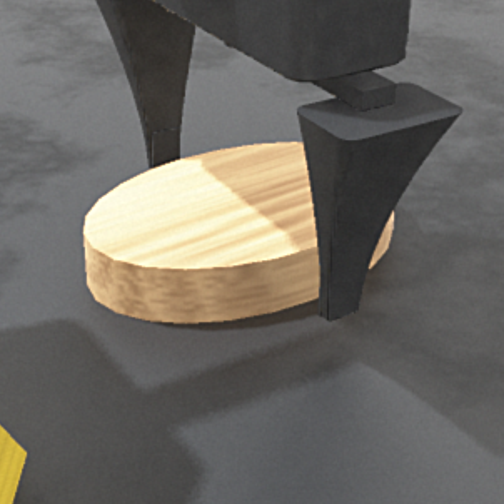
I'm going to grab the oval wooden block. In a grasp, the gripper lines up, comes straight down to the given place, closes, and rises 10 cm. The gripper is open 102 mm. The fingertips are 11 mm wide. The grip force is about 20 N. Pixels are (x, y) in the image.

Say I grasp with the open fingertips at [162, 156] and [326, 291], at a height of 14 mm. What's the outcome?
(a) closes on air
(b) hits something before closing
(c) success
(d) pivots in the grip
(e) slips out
c
